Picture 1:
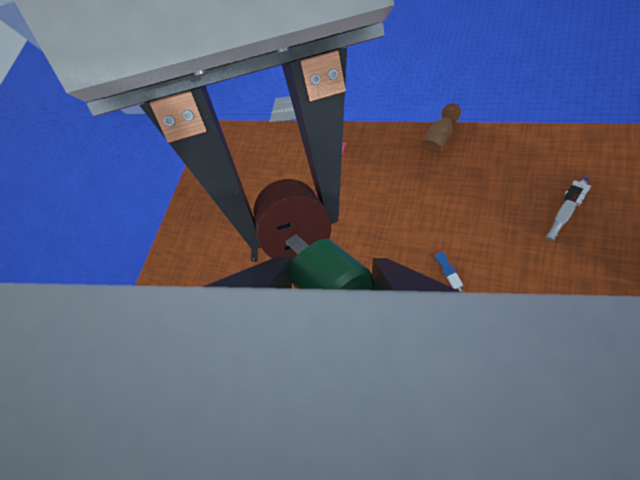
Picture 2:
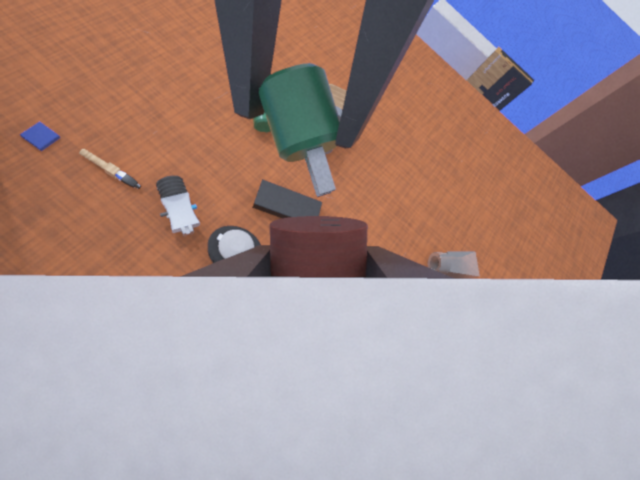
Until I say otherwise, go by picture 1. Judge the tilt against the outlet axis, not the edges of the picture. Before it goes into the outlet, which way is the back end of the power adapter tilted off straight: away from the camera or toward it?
The back end is tilted 8° away from the camera.
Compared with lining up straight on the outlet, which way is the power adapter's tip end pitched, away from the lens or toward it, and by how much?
Toward the lens, 8°
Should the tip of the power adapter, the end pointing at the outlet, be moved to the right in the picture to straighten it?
Yes
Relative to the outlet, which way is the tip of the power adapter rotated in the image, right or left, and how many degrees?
Left, 18 degrees
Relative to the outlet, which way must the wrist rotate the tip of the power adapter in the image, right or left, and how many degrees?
Right, 18 degrees
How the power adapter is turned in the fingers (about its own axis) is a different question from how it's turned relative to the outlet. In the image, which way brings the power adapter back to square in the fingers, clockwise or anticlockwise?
clockwise
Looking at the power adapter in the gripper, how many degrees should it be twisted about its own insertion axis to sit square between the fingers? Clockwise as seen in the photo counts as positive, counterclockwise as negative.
18°
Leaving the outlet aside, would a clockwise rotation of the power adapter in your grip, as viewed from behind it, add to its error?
No
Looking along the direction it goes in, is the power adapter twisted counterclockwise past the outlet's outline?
Yes.
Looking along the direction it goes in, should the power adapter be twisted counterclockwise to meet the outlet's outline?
No.
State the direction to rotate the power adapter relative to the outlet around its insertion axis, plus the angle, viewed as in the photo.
clockwise, 7°
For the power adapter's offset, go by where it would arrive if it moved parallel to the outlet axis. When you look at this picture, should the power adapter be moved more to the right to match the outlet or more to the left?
left
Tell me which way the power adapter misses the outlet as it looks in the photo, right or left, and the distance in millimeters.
Right, 1.9 millimeters
